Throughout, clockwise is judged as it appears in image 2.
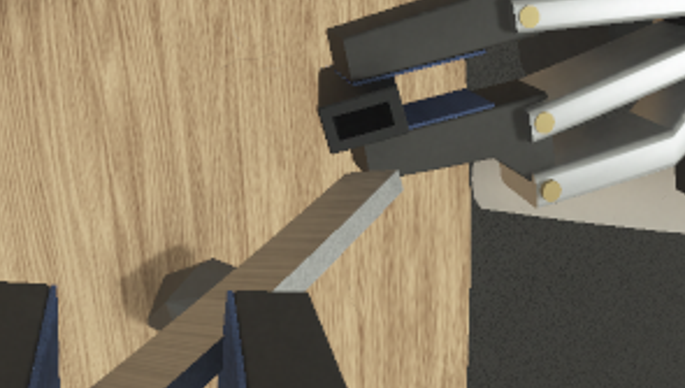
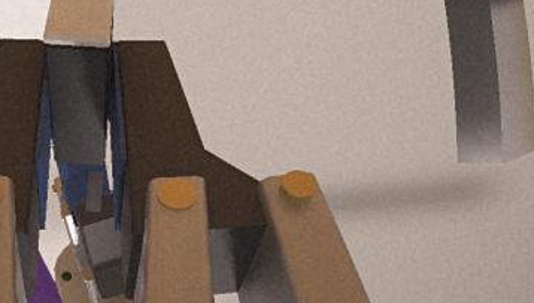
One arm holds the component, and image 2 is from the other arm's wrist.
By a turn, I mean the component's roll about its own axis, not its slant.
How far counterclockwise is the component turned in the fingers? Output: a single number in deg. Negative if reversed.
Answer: -27.3
